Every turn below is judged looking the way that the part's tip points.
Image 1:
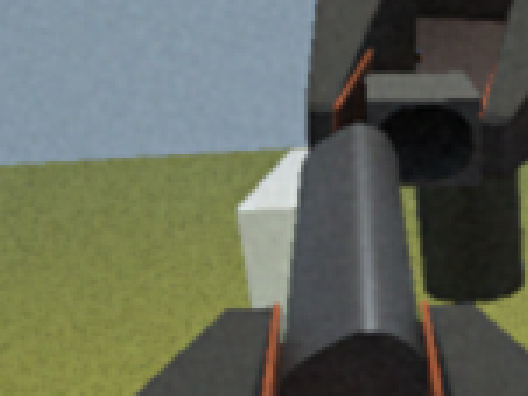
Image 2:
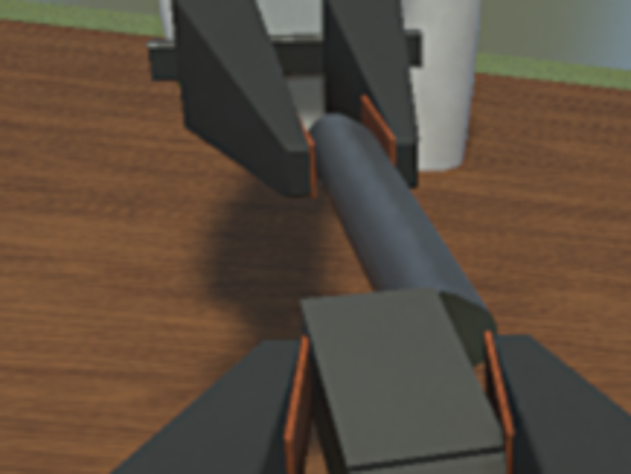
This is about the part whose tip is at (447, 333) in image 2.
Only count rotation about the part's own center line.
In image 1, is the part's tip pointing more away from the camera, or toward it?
Away

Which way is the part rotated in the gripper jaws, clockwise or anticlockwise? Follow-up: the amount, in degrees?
31 degrees anticlockwise
